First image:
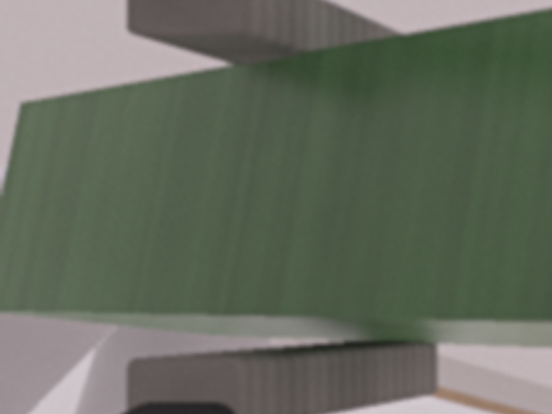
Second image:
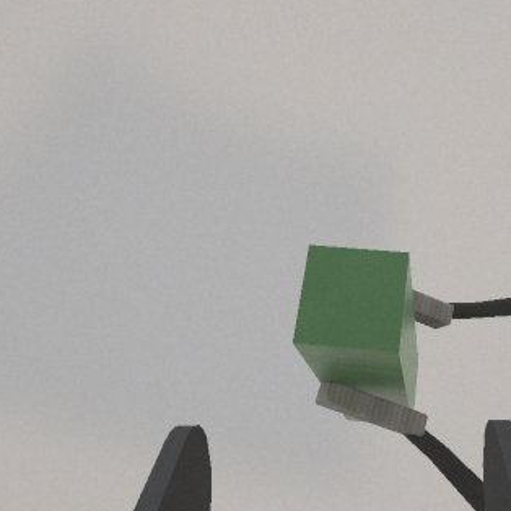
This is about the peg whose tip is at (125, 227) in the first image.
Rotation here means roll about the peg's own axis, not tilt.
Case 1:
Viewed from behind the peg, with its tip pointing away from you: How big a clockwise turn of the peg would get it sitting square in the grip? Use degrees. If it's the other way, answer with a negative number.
-9
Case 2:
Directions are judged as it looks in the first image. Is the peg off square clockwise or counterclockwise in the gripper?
clockwise
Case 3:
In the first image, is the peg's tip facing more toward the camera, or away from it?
away
